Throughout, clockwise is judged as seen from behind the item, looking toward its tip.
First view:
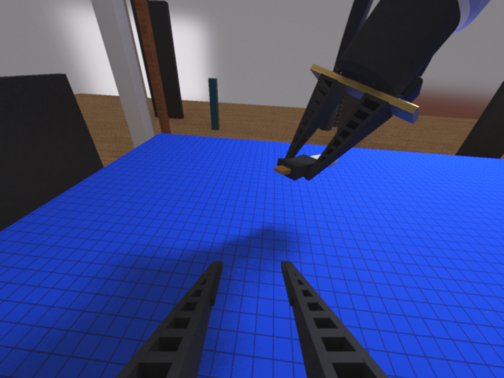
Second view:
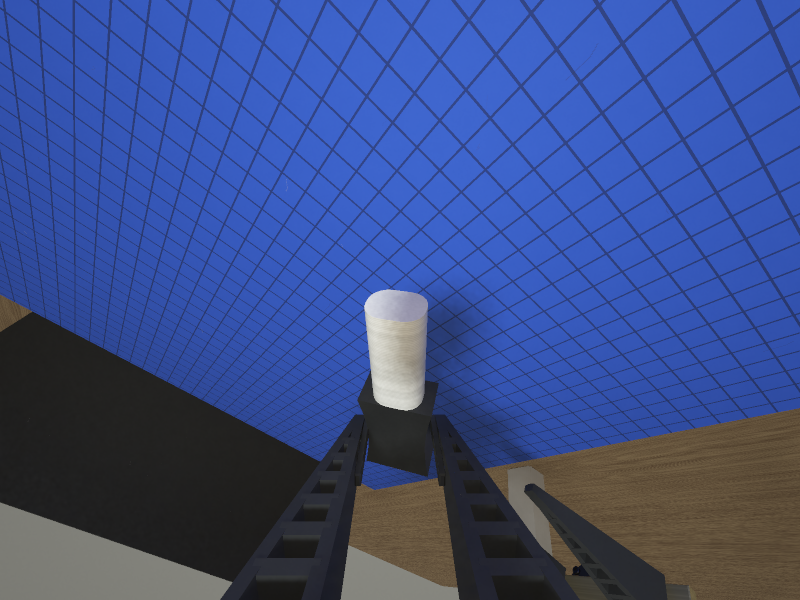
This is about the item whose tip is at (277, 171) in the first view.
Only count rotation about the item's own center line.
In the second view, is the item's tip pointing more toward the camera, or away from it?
Away
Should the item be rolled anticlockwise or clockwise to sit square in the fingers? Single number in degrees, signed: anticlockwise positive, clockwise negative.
+15.2
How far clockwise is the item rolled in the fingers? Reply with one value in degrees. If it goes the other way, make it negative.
+15.2
